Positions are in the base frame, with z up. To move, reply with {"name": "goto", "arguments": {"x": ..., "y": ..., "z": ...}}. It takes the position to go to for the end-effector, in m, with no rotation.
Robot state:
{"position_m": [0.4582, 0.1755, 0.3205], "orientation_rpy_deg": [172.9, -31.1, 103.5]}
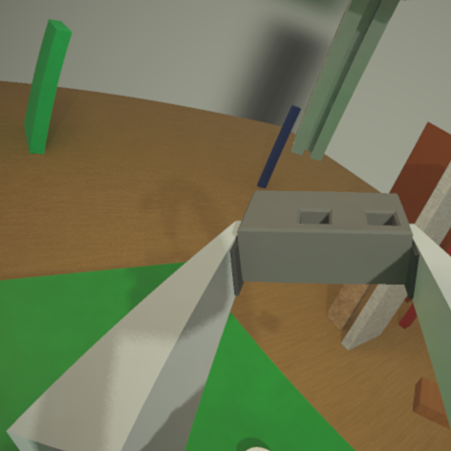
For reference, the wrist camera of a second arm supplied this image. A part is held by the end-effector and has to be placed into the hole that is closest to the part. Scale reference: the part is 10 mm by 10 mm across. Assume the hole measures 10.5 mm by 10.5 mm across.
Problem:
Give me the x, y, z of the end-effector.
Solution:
[0.4582, 0.1755, 0.3205]
